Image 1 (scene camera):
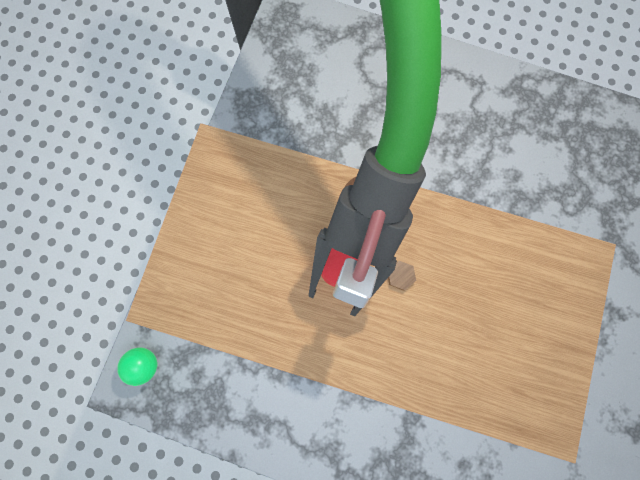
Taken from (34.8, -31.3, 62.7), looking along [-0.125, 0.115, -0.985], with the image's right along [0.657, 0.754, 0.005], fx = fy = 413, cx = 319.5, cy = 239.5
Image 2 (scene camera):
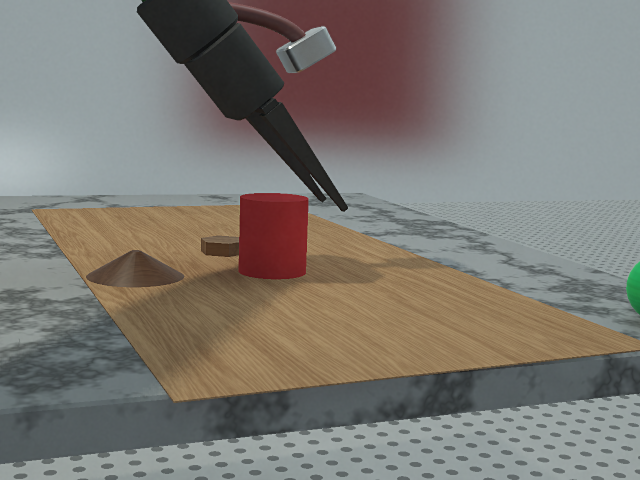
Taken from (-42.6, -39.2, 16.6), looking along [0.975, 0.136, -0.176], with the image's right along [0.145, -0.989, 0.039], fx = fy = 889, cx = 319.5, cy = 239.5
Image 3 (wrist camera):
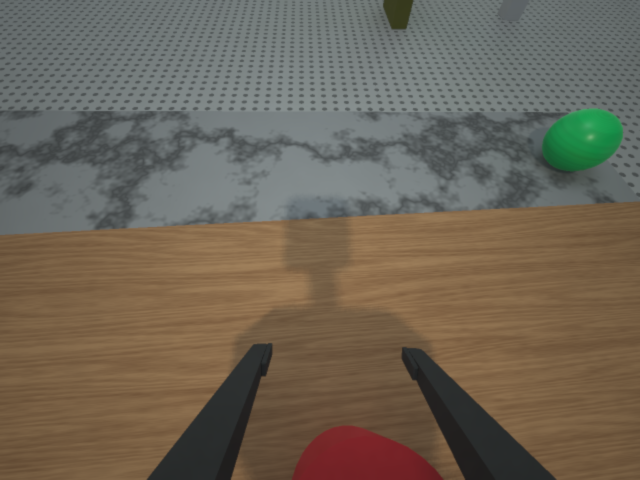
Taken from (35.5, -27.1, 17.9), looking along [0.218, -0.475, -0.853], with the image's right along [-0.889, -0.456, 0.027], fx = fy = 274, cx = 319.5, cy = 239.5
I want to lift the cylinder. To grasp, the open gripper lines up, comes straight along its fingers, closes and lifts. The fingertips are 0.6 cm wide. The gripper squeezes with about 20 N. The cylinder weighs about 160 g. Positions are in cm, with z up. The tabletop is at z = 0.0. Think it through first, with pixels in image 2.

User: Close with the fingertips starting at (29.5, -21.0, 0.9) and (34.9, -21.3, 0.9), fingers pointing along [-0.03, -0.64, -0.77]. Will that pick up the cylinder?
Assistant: Open fingertips: (224, 264) and (242, 253)
Their height above the table: 0.9 cm
Way in: clear.
Between the pads: nothing. They close 0.5 cm to the side of it.
Answer: No
